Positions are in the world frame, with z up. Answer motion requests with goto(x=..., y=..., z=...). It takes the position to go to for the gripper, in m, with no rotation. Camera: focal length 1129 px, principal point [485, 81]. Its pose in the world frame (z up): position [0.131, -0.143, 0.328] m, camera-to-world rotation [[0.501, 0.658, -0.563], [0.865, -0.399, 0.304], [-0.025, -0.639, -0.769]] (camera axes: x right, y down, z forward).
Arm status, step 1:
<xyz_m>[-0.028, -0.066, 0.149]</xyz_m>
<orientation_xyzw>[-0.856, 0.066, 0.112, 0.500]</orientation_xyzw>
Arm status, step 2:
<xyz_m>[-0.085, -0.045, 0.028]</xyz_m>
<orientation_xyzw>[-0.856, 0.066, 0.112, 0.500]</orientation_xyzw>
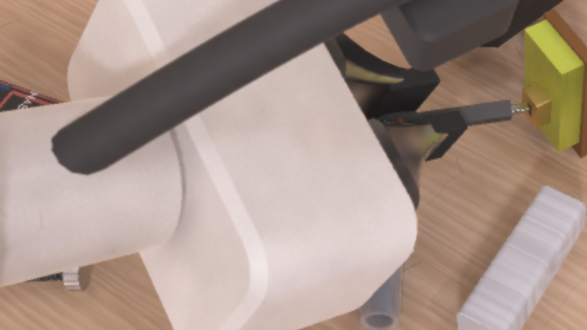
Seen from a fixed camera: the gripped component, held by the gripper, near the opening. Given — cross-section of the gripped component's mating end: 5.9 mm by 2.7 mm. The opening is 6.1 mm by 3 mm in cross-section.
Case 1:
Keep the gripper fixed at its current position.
goto(x=-0.085, y=-0.045, z=0.028)
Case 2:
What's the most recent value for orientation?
[-0.856, 0.066, 0.112, 0.500]
